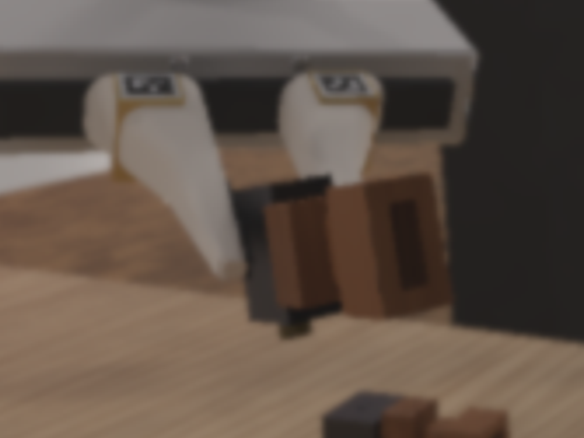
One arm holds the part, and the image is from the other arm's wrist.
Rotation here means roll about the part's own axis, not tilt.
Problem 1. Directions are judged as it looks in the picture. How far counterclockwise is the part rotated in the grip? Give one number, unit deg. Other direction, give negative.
7
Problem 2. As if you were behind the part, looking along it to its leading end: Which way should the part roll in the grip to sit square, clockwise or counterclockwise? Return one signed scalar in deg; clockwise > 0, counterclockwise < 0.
-7
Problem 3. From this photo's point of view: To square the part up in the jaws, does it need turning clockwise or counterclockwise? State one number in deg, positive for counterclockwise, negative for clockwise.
-7
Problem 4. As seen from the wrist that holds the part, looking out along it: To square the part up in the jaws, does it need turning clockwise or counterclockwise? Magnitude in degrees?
7 degrees counterclockwise
